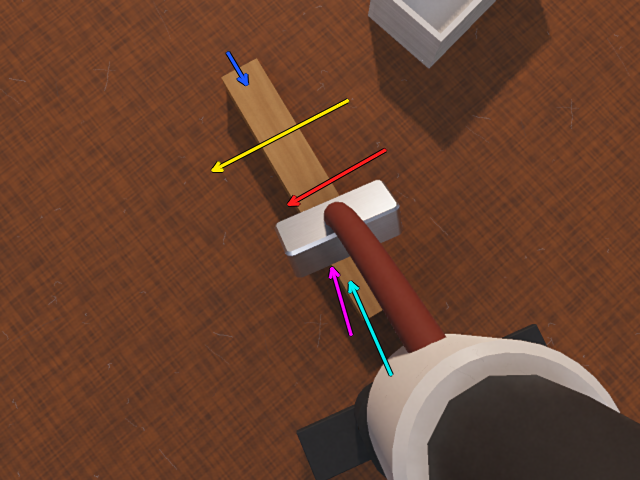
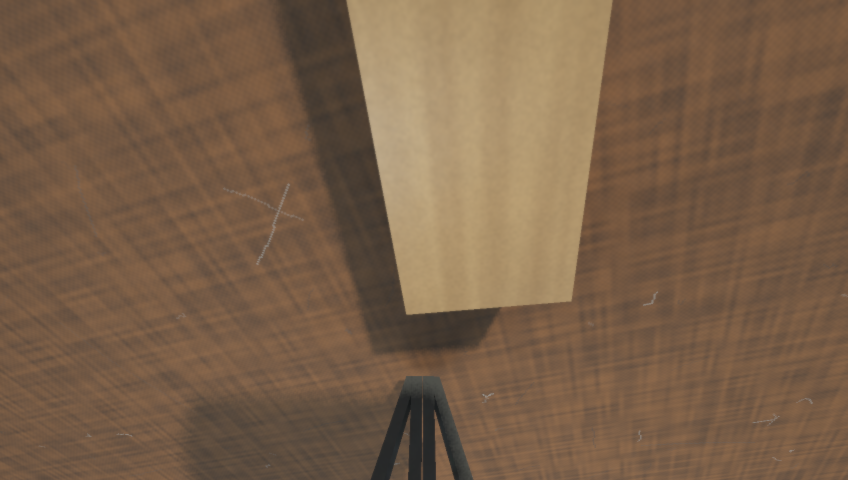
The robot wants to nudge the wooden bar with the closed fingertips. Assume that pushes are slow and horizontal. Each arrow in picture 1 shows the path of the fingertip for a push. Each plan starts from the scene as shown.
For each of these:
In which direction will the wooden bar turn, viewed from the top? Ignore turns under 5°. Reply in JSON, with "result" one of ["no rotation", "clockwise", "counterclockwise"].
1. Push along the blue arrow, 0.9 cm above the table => {"result": "no rotation"}
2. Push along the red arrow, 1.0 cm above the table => {"result": "clockwise"}
